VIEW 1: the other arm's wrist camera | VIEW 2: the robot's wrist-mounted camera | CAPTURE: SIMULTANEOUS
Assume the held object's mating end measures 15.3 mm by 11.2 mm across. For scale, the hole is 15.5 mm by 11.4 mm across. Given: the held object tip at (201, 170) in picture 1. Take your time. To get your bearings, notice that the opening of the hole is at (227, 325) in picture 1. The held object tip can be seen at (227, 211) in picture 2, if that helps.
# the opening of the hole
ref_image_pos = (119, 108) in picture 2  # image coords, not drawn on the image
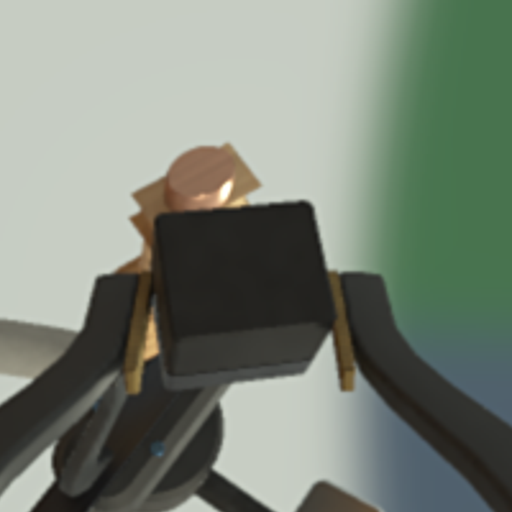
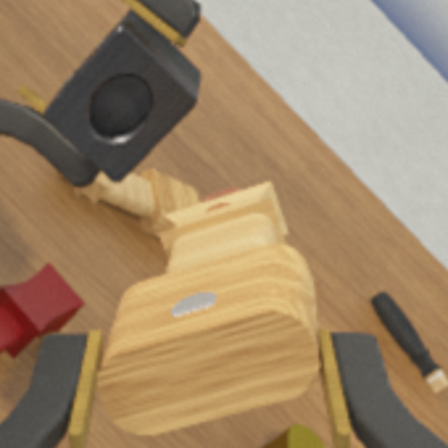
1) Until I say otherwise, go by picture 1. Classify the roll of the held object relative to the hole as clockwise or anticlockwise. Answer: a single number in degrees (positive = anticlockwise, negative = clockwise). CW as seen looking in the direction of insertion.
-26
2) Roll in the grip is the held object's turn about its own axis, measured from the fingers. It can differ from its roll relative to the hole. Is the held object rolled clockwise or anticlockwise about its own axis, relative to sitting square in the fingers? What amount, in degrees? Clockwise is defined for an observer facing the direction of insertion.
Anticlockwise, 19 degrees
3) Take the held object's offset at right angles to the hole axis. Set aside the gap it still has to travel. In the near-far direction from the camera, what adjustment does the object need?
Move it nearer the camera.
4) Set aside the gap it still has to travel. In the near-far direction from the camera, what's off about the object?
It's too far from the camera.
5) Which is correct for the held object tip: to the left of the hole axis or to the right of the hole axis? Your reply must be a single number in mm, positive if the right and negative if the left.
-11
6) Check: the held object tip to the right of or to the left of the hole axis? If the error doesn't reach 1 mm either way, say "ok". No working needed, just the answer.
Left
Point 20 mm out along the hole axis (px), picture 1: (216, 359)
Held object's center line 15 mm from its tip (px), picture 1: (193, 207)
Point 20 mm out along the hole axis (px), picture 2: (107, 134)
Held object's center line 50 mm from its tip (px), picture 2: (214, 311)
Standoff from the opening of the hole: 0 mm
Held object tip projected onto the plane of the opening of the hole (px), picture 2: (227, 211)
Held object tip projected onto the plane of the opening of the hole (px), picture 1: (201, 169)
